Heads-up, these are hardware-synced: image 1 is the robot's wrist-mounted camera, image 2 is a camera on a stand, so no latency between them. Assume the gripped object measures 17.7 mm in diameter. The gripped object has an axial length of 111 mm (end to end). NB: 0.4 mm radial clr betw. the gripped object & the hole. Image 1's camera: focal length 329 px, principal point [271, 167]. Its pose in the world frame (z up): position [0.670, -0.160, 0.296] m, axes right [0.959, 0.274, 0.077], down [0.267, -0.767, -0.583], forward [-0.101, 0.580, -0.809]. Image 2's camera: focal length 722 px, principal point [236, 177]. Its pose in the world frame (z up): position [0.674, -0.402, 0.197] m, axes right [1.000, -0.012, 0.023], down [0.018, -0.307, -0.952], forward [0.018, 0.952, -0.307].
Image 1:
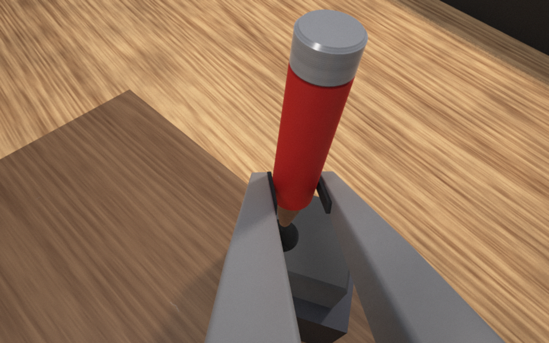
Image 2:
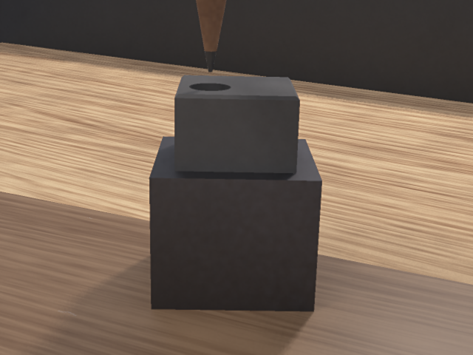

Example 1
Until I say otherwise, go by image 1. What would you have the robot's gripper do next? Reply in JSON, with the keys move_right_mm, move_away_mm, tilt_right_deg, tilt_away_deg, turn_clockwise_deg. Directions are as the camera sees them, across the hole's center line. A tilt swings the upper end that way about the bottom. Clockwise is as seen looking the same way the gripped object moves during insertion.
{"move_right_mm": -0.1, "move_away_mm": 0.2, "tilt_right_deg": 0, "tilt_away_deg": 0, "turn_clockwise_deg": 0}
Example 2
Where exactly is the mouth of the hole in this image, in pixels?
[281, 235]
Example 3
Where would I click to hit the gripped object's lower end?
[282, 230]
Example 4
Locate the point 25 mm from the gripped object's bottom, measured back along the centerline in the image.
[288, 205]
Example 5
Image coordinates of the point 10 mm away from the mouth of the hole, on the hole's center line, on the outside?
[283, 226]
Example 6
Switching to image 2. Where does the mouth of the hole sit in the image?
[210, 86]
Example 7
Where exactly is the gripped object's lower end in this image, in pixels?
[210, 71]
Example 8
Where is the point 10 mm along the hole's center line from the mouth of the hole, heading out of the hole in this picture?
[210, 64]
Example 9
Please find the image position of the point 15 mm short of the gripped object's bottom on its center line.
[210, 37]
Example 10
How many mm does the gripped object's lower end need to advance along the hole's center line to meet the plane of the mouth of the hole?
6.7 mm
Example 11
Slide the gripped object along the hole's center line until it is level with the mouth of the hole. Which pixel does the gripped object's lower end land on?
[210, 87]
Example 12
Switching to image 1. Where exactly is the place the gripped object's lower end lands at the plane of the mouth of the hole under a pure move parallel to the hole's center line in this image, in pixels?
[281, 235]
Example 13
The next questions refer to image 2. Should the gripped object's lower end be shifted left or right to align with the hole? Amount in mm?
0.1 mm left
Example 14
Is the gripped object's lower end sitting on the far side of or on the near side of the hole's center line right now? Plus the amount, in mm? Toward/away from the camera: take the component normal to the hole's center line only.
0.2 mm to the near side
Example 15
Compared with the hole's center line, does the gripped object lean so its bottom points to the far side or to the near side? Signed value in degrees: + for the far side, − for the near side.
0
